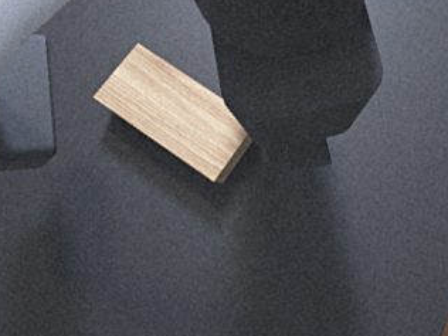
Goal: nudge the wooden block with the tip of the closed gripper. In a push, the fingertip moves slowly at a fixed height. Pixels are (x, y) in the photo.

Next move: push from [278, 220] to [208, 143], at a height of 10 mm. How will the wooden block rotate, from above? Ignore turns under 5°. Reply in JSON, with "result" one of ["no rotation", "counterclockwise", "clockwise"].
{"result": "no rotation"}
